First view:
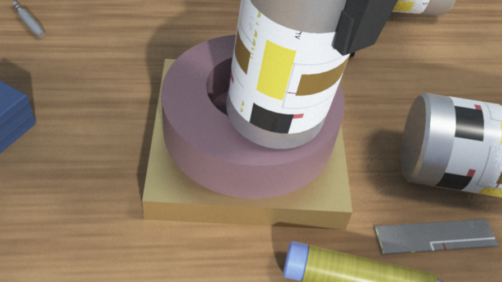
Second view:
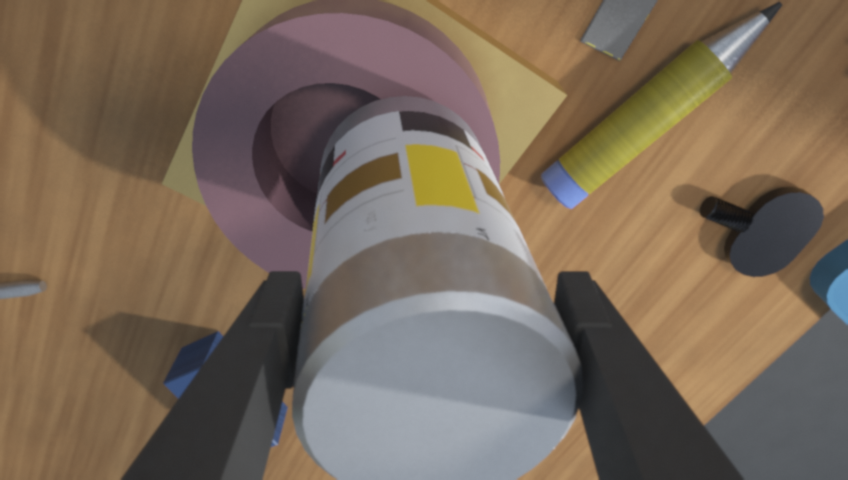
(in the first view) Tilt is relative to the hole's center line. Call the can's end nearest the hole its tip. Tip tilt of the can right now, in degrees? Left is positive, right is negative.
+3°

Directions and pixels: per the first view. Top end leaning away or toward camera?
toward

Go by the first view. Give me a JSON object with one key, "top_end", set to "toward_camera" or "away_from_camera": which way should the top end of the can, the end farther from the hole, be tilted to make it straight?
{"top_end": "away_from_camera"}

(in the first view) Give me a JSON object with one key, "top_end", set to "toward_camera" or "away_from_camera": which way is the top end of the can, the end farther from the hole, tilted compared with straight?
{"top_end": "toward_camera"}

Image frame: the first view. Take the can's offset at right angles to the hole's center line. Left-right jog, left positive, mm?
12 mm

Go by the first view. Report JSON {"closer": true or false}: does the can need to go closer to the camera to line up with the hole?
{"closer": false}

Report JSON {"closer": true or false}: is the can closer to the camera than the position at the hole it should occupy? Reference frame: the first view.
{"closer": true}

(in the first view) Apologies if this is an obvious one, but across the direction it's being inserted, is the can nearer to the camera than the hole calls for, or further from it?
nearer
